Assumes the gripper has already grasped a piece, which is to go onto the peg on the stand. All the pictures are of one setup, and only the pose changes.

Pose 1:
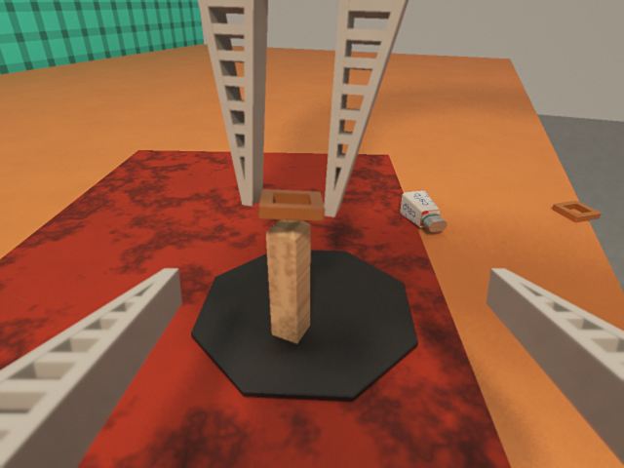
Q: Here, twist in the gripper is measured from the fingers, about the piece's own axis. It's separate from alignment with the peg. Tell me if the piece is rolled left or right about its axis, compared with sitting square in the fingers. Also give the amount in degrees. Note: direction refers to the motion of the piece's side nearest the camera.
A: right, 17 degrees
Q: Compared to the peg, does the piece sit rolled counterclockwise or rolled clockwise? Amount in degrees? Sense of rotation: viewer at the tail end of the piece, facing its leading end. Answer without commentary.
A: counterclockwise, 29 degrees
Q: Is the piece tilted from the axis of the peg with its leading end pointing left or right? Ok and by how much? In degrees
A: left, 4 degrees
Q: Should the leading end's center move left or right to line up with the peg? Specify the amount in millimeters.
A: left, 1 mm
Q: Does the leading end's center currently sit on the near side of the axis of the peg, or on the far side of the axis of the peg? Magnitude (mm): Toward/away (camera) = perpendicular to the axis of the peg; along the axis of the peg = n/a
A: near side, 5 mm
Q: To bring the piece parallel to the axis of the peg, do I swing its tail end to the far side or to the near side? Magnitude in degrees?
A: near side, 9 degrees

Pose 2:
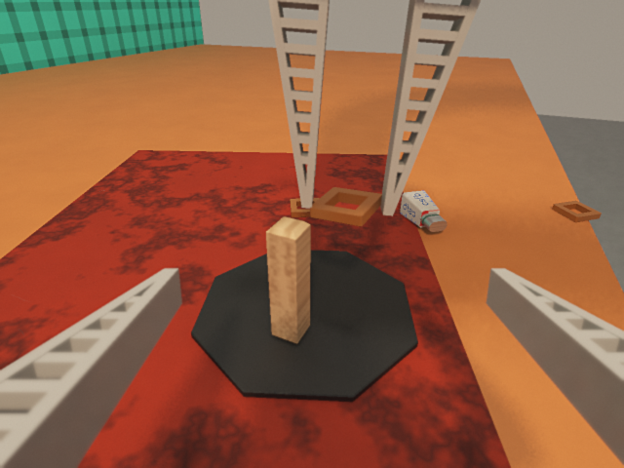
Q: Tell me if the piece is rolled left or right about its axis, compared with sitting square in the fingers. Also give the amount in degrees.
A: left, 25 degrees
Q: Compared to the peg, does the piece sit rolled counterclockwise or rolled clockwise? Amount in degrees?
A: clockwise, 3 degrees
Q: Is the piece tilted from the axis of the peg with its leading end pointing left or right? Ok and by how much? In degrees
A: right, 4 degrees
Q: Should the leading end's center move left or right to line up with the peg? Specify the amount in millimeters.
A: left, 23 mm
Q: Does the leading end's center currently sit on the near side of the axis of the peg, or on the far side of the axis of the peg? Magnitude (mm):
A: far side, 10 mm
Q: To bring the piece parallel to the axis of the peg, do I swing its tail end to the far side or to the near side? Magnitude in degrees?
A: near side, 2 degrees

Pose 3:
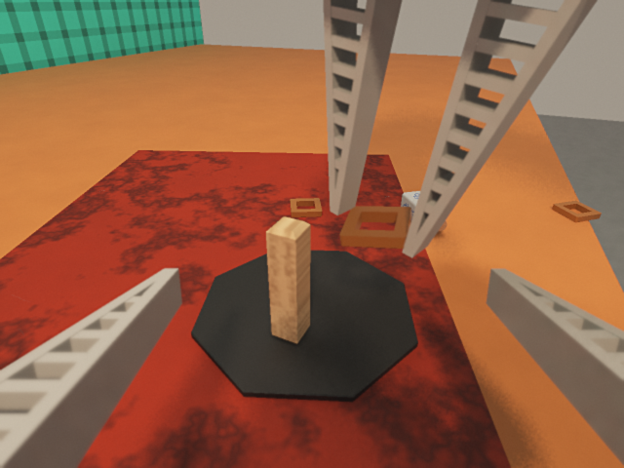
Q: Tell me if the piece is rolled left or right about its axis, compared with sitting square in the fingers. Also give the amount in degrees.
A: right, 27 degrees
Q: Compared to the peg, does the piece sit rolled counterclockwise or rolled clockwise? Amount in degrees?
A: counterclockwise, 9 degrees
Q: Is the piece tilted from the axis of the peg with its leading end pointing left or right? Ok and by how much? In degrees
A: right, 8 degrees
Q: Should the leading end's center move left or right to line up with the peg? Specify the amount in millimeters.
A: left, 33 mm
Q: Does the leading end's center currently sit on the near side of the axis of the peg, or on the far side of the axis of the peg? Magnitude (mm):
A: near side, 9 mm
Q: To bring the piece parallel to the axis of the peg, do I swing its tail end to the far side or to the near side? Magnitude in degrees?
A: near side, 1 degree

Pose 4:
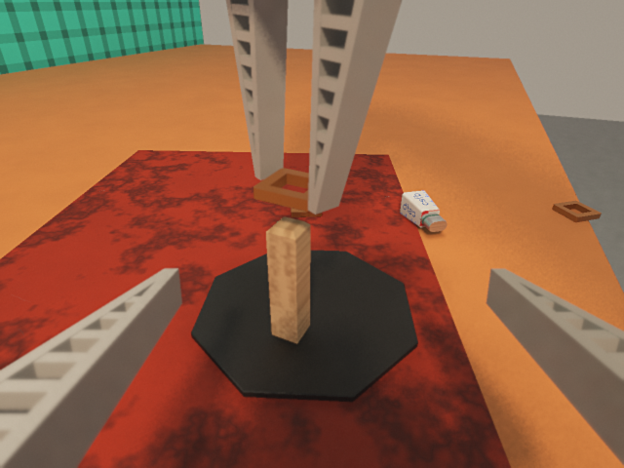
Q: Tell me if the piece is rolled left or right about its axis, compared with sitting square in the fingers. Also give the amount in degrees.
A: right, 27 degrees
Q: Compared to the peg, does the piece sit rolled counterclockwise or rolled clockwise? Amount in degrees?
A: counterclockwise, 1 degree
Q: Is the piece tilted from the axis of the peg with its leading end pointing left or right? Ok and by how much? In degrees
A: left, 2 degrees
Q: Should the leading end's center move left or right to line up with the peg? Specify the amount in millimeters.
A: left, 3 mm
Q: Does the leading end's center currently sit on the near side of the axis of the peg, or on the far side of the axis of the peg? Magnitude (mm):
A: near side, 1 mm
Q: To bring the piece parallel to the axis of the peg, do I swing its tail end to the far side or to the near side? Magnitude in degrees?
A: 0 degrees

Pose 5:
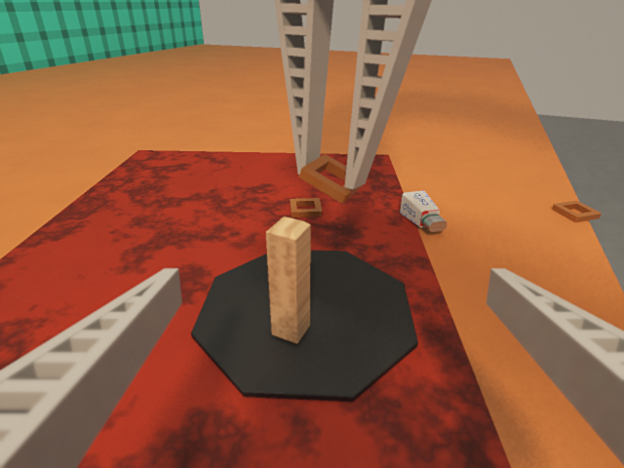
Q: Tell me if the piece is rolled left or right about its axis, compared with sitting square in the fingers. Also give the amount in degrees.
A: right, 7 degrees
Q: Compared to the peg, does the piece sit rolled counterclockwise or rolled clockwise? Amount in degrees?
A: clockwise, 3 degrees
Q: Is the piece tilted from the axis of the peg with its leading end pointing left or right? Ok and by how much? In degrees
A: left, 18 degrees
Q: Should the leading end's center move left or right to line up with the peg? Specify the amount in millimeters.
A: left, 17 mm
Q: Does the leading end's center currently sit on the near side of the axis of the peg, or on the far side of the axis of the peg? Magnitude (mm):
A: far side, 25 mm
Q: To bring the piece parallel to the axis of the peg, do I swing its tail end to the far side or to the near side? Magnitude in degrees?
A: far side, 9 degrees

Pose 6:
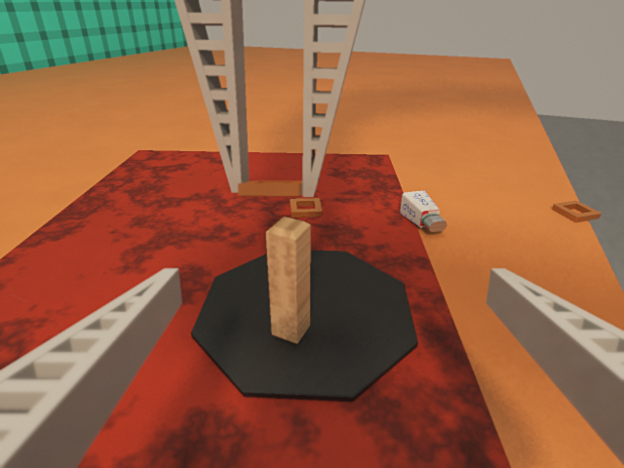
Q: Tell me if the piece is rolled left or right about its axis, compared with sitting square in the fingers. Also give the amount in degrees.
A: left, 1 degree
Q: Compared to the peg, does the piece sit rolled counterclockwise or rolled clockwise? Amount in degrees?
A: counterclockwise, 18 degrees
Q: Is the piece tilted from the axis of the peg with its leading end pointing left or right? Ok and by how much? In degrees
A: left, 1 degree
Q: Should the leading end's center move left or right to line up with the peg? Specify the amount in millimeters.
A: right, 5 mm
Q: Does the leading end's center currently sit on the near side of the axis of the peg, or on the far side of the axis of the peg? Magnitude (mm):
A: far side, 2 mm
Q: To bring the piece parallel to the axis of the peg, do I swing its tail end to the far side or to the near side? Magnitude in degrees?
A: near side, 20 degrees

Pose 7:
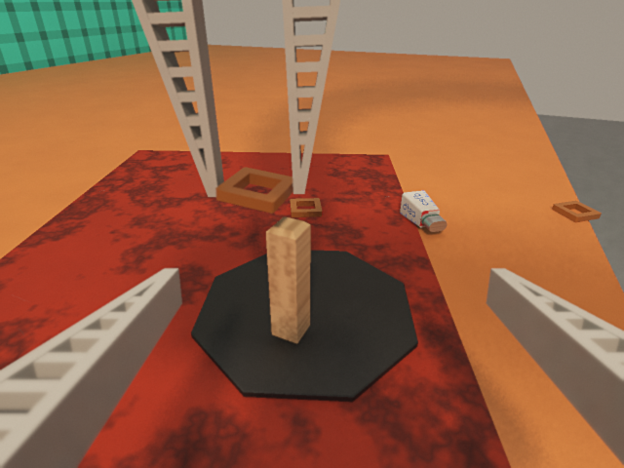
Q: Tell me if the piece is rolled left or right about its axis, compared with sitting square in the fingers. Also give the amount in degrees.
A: left, 19 degrees
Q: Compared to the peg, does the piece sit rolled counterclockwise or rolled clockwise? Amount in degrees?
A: counterclockwise, 6 degrees
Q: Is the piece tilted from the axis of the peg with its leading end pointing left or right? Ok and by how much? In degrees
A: left, 3 degrees
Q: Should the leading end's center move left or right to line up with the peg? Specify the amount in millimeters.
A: right, 11 mm
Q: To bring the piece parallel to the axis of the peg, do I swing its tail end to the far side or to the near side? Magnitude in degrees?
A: far side, 2 degrees

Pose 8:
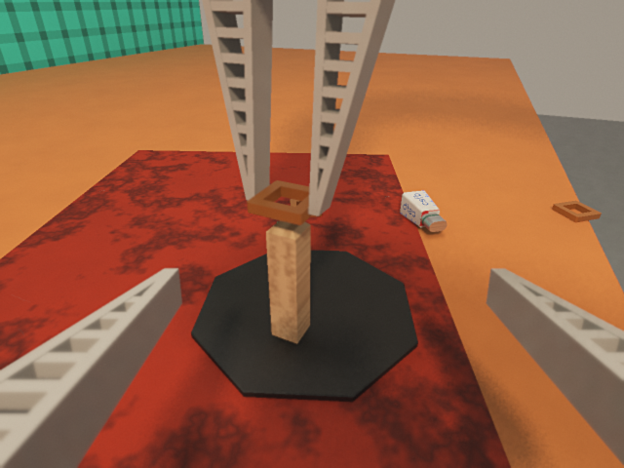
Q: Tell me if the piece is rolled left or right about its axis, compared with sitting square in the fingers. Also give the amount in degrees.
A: 0 degrees
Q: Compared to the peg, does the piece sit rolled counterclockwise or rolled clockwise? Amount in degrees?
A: 0 degrees
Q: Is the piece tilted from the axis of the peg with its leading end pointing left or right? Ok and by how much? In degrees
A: 0 degrees
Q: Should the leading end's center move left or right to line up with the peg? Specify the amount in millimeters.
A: 0 mm
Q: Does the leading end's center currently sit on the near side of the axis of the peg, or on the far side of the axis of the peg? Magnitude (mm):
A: 0 mm
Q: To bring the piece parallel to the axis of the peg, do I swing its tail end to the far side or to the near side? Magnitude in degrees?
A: 0 degrees
